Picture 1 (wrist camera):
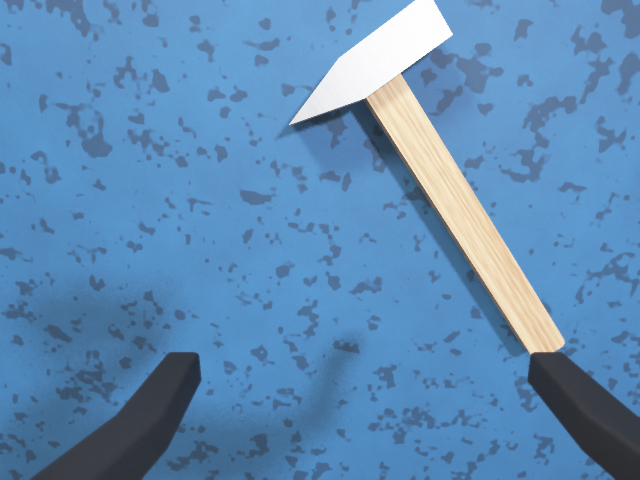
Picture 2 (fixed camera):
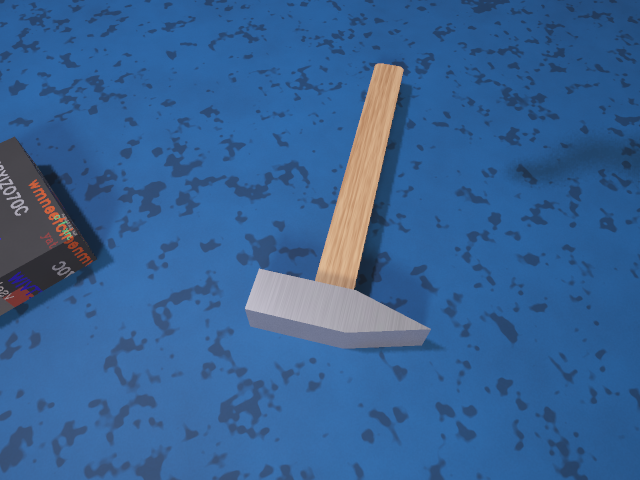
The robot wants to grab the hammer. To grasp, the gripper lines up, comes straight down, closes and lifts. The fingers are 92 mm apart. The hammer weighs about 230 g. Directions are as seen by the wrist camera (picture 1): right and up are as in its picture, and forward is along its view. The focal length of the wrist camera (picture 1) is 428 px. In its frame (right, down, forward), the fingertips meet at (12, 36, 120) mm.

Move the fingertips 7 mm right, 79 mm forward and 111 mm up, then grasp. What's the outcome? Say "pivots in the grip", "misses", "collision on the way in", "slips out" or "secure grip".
secure grip
